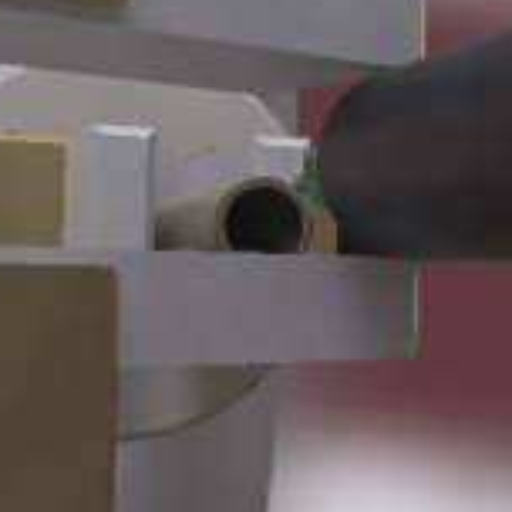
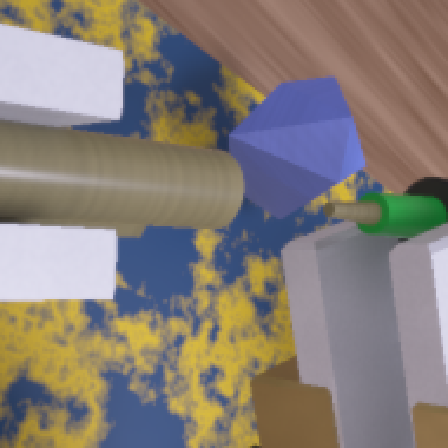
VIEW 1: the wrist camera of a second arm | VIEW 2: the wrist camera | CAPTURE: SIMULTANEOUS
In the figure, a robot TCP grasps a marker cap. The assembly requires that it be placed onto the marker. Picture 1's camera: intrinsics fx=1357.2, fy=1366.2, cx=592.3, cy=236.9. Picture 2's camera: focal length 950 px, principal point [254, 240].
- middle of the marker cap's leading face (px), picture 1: [264, 226]
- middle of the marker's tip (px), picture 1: [304, 182]
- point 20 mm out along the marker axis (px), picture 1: [248, 191]
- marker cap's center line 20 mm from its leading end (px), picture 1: [218, 232]
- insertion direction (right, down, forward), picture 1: [0.48, -0.01, -0.88]
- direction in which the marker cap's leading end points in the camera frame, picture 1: [0.48, -0.03, -0.88]
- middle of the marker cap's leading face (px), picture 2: [217, 189]
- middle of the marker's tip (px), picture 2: [328, 209]
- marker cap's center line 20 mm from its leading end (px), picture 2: [92, 177]
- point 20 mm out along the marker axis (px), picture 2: [230, 200]
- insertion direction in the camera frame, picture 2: [0.69, 0.04, 0.72]
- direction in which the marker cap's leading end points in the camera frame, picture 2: [0.70, 0.04, 0.71]
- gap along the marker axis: 19.0 mm
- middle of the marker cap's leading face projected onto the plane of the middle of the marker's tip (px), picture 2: [310, 199]
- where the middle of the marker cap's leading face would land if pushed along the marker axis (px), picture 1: [319, 221]

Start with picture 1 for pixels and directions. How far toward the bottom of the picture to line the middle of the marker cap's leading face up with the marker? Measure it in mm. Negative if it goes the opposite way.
-3.7

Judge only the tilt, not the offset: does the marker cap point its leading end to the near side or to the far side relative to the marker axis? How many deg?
0°

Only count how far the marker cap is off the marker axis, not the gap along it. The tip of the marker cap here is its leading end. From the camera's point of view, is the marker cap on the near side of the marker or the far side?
The far side.

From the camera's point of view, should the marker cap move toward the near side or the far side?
Toward the near side.

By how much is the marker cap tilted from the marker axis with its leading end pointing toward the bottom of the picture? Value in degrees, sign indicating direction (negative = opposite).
-1
